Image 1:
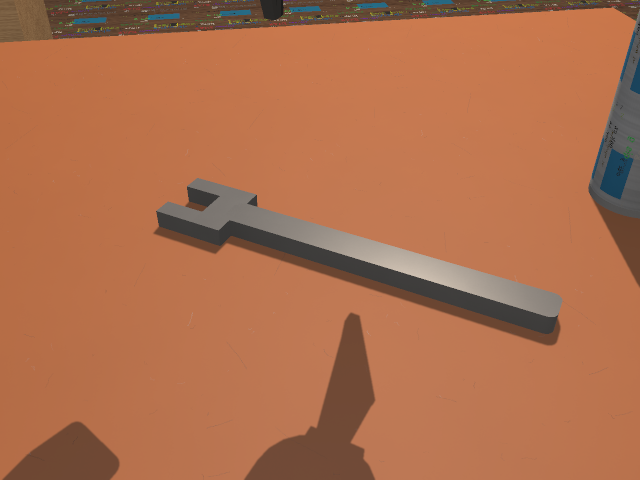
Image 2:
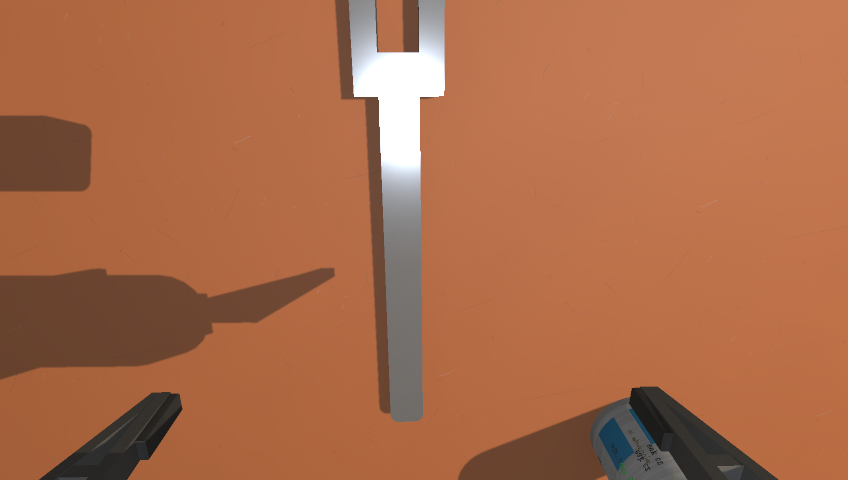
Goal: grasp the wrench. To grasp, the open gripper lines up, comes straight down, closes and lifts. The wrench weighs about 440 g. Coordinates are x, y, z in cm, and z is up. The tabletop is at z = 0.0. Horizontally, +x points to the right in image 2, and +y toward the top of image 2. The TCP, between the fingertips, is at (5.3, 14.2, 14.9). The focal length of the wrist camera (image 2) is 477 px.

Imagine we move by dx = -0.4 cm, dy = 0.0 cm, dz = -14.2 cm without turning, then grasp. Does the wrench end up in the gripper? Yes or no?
Yes

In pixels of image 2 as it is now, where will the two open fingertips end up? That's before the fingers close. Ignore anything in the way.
(297, 220) and (501, 220)

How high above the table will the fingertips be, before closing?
0.7 cm

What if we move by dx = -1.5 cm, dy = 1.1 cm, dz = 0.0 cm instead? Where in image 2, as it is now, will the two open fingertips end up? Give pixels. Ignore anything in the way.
(103, 359) and (571, 354)

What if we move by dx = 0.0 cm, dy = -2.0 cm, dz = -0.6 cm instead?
(204, 449) and (607, 442)
